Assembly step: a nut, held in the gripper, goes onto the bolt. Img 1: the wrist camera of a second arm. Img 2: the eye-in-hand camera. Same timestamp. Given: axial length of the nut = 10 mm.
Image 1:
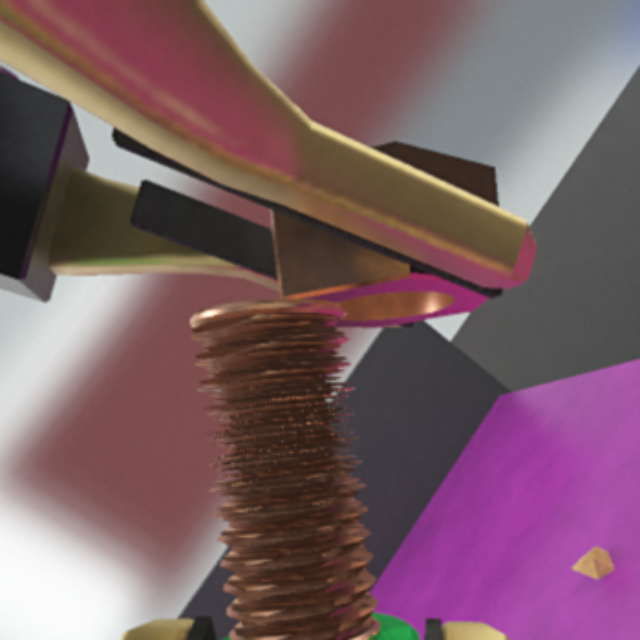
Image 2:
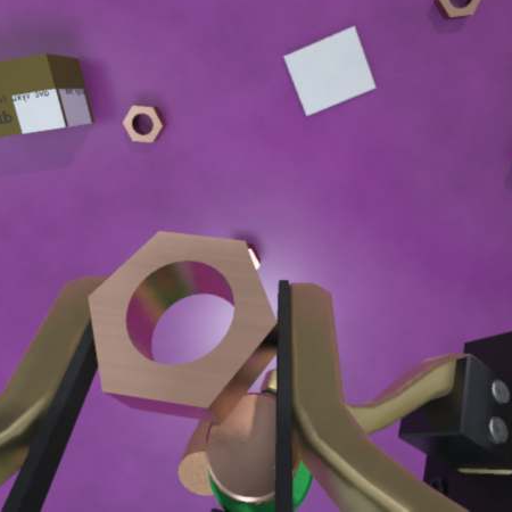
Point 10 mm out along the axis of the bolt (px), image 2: [248, 432]
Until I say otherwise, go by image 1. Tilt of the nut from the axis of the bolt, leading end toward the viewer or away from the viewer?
Toward
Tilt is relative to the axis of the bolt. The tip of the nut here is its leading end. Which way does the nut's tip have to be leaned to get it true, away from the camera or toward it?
Away
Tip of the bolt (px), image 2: [253, 443]
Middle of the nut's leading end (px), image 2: [198, 337]
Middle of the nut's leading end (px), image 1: [389, 307]
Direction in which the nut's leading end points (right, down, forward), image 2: [0.04, 0.56, 0.83]
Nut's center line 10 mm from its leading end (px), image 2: [180, 309]
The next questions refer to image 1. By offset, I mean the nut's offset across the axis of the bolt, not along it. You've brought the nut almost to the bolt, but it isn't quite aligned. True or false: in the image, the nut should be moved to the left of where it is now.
True
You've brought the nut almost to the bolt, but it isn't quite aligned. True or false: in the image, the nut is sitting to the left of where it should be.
False
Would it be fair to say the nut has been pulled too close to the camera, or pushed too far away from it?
pushed
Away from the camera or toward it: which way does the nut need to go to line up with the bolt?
toward
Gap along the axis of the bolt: 1.2 mm
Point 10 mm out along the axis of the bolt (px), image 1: [252, 176]
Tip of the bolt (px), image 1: [268, 312]
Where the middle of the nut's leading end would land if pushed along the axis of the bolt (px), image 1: [390, 320]
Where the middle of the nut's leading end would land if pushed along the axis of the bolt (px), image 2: [199, 340]
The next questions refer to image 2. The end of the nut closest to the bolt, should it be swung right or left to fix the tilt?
It should be swung left.
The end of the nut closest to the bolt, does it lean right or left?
It leans right.
